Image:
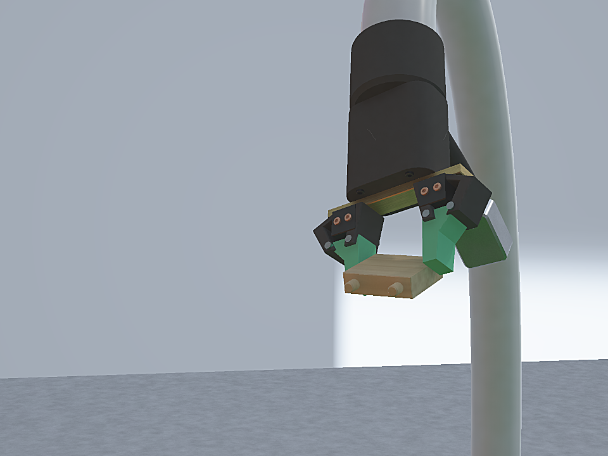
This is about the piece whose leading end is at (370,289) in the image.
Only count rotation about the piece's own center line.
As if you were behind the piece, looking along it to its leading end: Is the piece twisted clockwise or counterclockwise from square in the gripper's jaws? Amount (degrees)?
18 deg counterclockwise
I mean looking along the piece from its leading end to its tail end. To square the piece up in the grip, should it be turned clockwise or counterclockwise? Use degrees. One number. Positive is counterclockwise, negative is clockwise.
18
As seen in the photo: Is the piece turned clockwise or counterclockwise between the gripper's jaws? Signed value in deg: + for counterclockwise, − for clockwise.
-18
